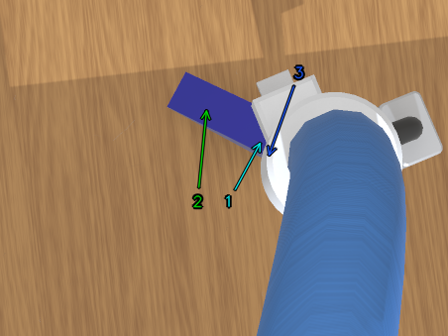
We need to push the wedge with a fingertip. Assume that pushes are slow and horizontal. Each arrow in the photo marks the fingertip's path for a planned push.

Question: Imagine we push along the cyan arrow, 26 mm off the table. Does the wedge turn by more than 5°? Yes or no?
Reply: Yes
